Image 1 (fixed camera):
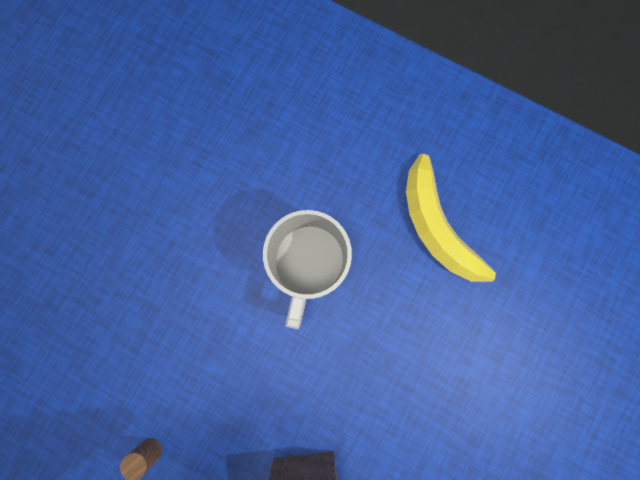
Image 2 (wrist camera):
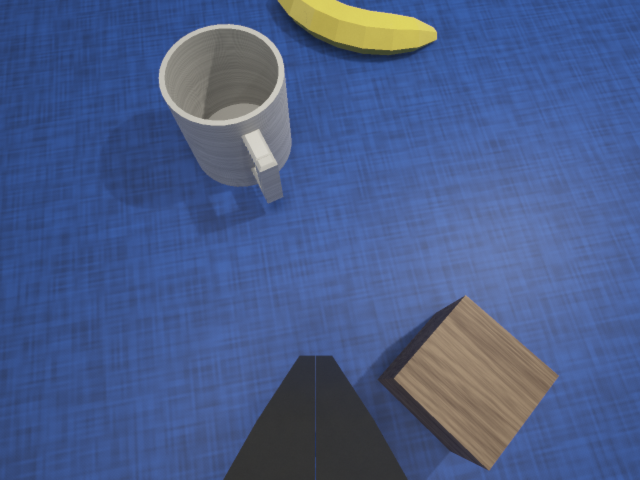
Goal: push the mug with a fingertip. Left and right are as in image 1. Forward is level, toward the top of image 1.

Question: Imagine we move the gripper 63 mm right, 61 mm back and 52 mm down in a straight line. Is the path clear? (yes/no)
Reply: yes
